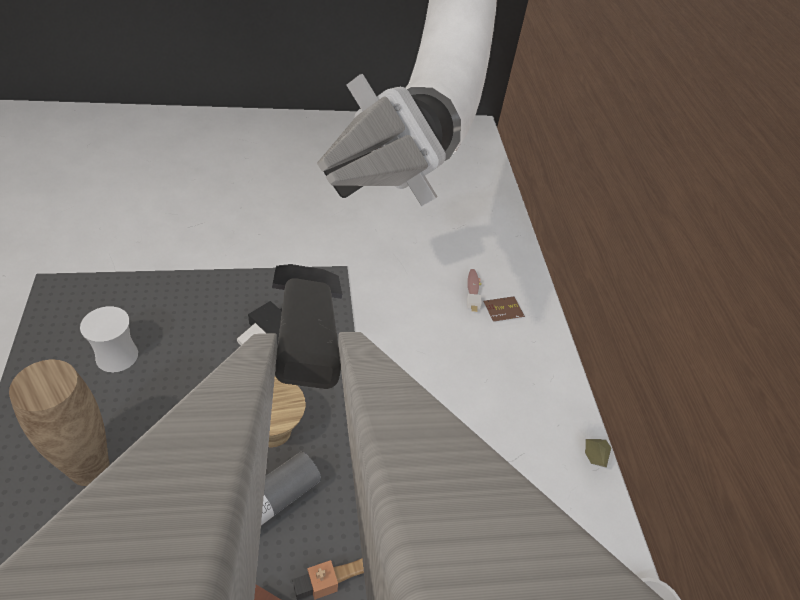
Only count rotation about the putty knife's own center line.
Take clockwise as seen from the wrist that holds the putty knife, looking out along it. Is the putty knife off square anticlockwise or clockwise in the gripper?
Clockwise
